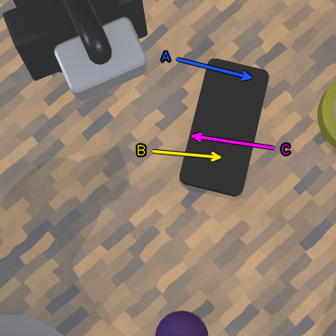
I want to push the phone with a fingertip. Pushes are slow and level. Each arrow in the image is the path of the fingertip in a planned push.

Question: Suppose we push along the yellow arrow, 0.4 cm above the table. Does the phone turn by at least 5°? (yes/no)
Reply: yes
